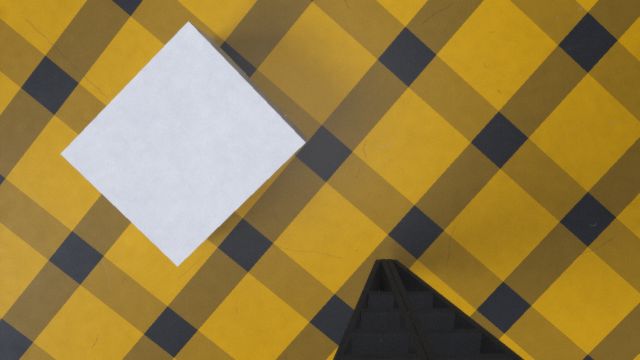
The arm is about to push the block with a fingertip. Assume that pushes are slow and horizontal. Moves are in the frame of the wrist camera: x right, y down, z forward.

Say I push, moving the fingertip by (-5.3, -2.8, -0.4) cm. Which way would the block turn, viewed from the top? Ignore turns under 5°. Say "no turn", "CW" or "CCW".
CW
